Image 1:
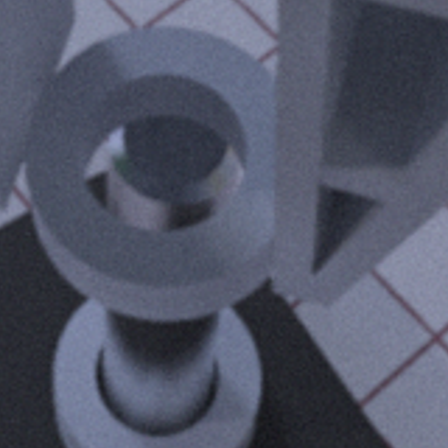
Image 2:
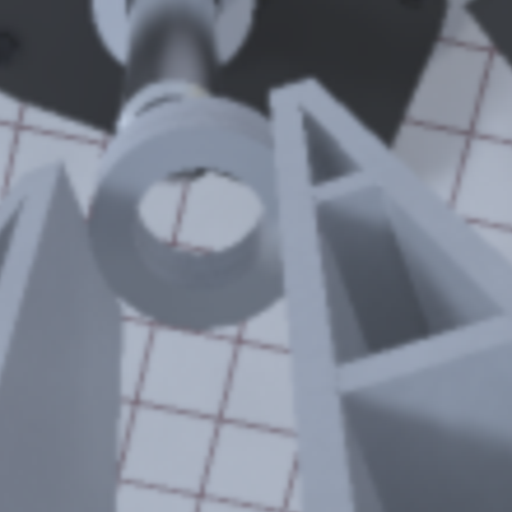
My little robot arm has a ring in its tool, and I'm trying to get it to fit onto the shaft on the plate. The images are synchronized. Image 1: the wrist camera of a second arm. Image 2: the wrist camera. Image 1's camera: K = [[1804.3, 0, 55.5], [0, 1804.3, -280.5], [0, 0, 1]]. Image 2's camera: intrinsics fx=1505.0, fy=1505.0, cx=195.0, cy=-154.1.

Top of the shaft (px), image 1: (175, 136)
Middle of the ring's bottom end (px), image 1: (165, 189)
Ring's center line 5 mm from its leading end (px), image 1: (163, 158)
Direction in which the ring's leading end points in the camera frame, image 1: [0.07, 0.62, 0.78]
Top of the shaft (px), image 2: (173, 137)
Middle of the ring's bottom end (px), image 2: (200, 194)
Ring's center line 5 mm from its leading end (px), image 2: (200, 222)
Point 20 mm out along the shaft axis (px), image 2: (173, 231)
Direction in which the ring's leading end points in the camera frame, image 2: [0.00, -0.24, 0.97]
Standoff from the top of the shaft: 1.8 mm
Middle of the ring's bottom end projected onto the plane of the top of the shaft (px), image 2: (199, 186)
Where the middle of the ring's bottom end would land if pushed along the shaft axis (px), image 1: (164, 201)
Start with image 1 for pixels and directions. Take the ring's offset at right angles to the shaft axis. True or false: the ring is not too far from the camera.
True
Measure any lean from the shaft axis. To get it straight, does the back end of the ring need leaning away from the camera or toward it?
Away from the camera
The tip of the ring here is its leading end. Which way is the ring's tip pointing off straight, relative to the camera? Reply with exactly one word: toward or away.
away
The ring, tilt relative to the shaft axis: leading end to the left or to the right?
Right
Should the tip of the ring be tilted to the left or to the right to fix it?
The tip should be tilted to the left.
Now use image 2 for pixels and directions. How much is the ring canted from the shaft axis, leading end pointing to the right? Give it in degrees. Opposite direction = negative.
+1
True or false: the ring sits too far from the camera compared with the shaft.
True
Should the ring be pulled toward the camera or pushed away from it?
pulled
